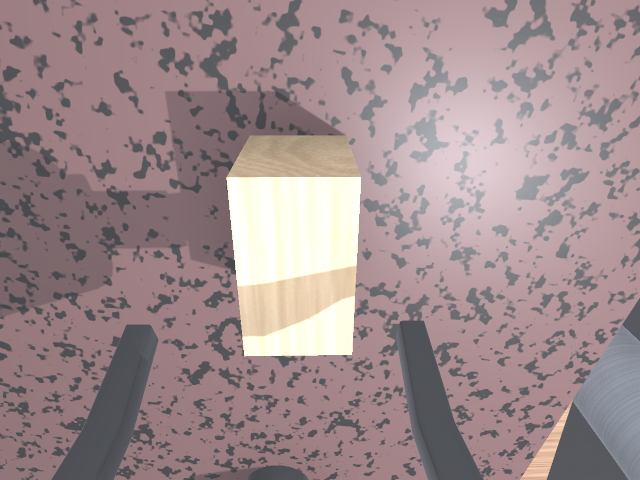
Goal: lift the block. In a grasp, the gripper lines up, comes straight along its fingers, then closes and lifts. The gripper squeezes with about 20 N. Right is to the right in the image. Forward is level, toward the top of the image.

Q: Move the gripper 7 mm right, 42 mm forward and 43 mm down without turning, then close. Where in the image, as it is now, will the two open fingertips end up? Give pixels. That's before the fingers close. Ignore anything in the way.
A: (196, 152) and (404, 151)

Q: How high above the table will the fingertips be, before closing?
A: 32 mm

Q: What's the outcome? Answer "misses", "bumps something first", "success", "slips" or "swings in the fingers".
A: success

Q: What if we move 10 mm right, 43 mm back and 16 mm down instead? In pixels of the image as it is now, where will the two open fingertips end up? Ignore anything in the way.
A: (216, 397) and (406, 394)

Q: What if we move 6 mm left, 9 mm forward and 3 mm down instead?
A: (132, 300) and (377, 297)

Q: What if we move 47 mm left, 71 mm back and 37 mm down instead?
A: (103, 407) and (263, 404)

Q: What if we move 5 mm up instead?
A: (149, 343) and (400, 339)

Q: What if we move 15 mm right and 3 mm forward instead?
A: (207, 322) and (451, 319)

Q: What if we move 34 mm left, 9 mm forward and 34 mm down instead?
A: (86, 251) and (287, 249)
